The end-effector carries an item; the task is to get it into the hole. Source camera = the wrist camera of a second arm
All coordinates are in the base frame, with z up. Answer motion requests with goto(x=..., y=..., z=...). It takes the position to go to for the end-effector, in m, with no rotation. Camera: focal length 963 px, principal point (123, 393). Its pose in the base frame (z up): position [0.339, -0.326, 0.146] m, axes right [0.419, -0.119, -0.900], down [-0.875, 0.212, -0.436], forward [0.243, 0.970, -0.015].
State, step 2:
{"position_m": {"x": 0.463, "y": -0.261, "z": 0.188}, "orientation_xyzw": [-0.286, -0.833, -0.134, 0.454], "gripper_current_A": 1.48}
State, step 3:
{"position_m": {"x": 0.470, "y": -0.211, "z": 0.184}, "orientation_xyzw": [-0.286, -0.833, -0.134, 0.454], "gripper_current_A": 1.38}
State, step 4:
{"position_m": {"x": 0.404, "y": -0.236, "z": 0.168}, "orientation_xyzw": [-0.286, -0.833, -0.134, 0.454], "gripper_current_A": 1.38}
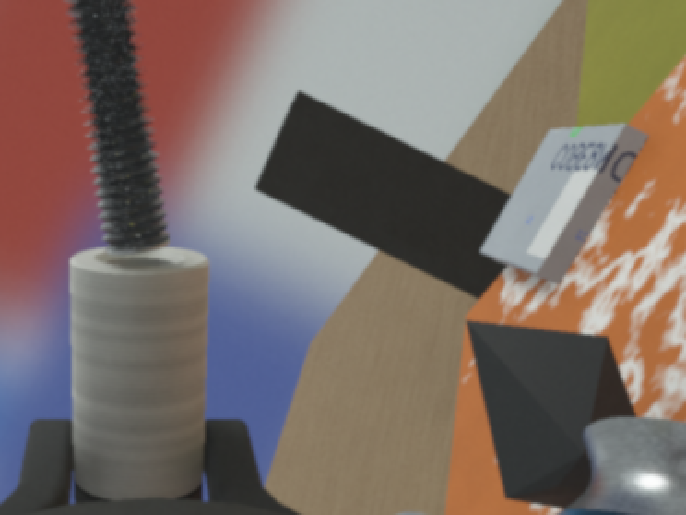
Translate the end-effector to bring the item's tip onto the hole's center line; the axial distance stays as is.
goto(x=0.406, y=-0.233, z=0.168)
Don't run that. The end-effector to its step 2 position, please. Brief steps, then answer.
Now at {"x": 0.404, "y": -0.236, "z": 0.168}
Move by {"x": 0.059, "y": -0.025, "z": 0.020}
x: 0.404 + 0.059 = 0.463
y: -0.236 - 0.025 = -0.261
z: 0.168 + 0.020 = 0.188
=> goto(x=0.463, y=-0.261, z=0.188)
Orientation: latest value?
[-0.286, -0.833, -0.134, 0.454]
